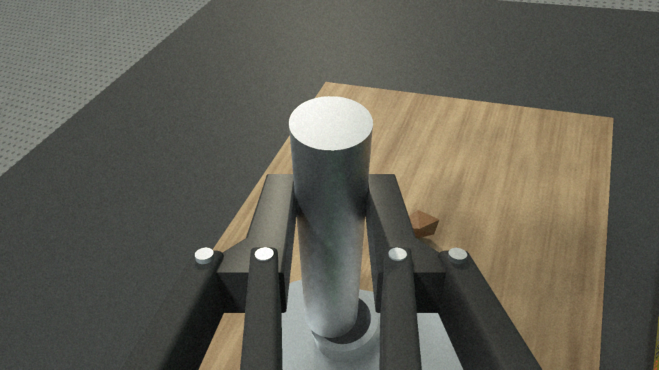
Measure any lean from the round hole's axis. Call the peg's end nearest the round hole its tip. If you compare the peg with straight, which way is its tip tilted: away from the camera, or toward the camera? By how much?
Away from the camera, 2.4 degrees
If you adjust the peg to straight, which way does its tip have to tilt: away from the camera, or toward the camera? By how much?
Toward the camera, 2.4 degrees
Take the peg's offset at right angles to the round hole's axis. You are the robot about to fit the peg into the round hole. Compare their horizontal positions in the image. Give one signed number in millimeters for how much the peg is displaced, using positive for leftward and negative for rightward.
+4.9 mm
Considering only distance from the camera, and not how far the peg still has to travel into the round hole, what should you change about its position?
Move it closer to the camera
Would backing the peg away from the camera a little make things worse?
Yes
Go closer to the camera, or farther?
Closer.
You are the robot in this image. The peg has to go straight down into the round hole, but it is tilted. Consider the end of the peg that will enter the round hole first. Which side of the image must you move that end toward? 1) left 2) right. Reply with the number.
2
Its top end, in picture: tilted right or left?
right
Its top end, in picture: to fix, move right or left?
left
